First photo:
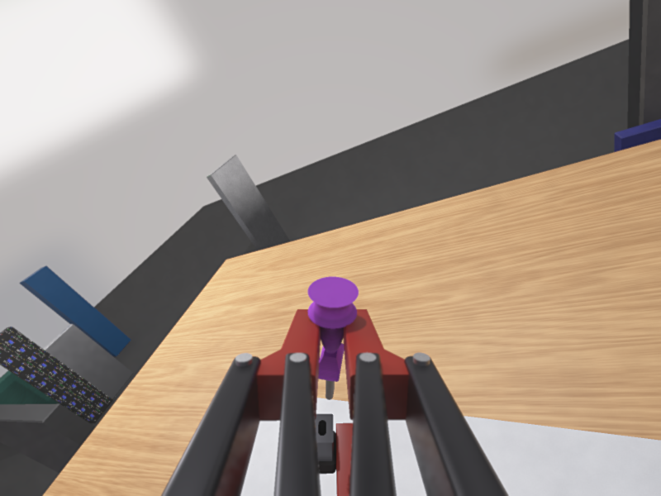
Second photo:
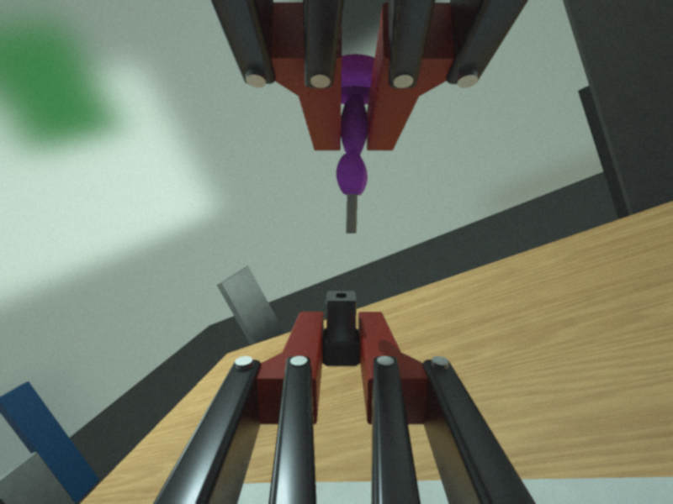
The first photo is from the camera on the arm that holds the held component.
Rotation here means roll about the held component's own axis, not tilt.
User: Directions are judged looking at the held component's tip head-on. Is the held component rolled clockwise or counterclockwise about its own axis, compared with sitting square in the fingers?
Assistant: Counterclockwise
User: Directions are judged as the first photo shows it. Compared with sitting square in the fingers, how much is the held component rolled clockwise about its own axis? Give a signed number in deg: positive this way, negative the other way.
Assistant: +9
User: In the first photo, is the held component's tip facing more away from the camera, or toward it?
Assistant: Away
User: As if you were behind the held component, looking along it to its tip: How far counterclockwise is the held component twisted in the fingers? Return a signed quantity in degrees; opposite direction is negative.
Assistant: -9
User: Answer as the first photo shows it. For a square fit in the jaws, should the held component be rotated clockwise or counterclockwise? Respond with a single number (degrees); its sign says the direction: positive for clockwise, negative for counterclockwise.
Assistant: -9
